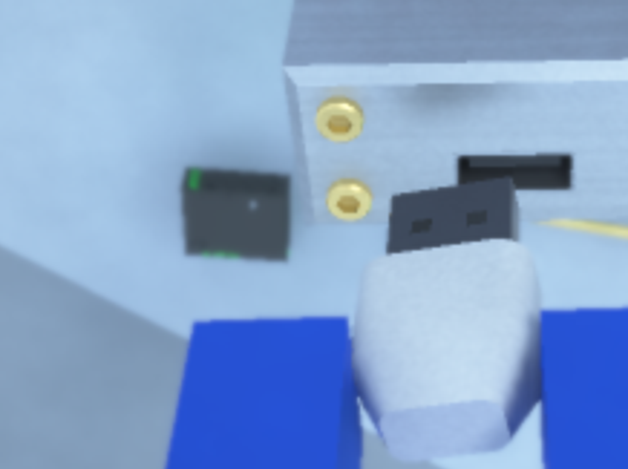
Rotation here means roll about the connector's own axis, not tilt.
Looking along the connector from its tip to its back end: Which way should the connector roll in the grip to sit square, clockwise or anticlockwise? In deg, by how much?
10 degrees anticlockwise
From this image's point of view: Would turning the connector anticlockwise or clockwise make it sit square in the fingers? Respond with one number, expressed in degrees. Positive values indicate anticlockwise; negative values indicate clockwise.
-10
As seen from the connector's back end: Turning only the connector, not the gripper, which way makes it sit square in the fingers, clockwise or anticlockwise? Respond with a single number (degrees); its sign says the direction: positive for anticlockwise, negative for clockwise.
-10
